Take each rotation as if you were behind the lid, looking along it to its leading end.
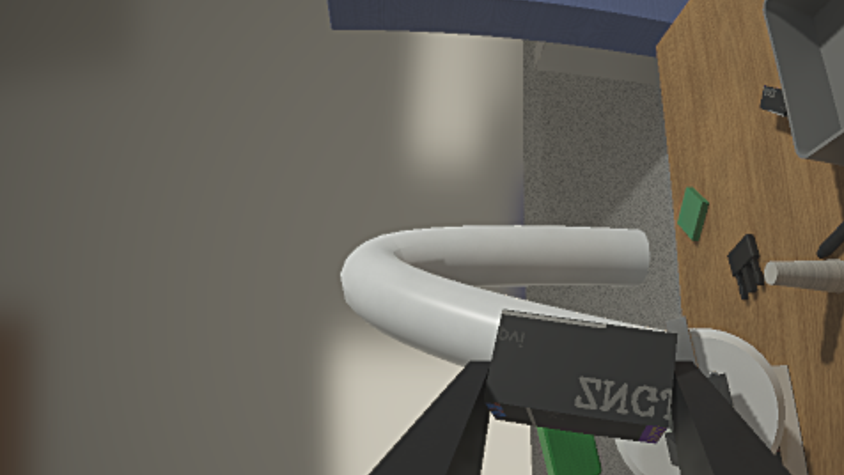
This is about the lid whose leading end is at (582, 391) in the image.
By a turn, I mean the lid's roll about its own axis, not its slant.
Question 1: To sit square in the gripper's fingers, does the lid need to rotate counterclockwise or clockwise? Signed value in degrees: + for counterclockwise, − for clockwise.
9

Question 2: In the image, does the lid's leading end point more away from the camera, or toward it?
away
